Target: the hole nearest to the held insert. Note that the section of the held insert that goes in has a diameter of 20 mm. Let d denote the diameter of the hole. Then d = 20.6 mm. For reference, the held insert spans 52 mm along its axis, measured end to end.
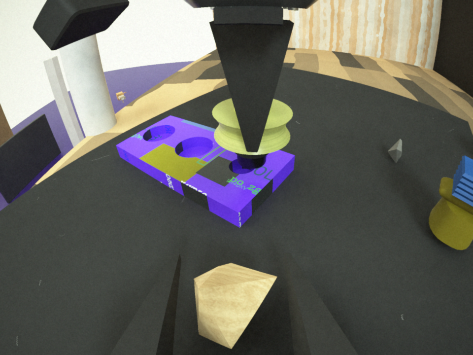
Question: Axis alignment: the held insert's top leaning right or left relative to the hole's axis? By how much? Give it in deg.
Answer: 2° right
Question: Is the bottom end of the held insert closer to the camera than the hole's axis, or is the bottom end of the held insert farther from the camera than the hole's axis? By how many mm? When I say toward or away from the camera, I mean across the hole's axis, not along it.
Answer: 13.8 mm closer
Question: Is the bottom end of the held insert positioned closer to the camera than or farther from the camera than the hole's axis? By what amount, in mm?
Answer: 13.8 mm closer
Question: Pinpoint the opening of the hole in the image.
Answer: (242, 165)
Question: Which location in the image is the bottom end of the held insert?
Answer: (251, 160)
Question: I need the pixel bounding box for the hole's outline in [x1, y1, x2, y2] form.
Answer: [228, 158, 255, 173]
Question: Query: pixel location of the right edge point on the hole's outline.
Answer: (255, 165)
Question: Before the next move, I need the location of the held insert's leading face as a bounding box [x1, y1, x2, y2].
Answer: [237, 152, 265, 168]
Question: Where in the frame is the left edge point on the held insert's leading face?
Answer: (237, 160)
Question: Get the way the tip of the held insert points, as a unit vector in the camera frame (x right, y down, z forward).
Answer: [0.02, 0.76, 0.65]
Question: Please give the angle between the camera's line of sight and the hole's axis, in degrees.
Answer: 54
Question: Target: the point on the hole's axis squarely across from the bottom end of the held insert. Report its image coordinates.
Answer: (241, 150)
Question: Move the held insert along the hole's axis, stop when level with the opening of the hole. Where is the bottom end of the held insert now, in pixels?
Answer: (252, 176)
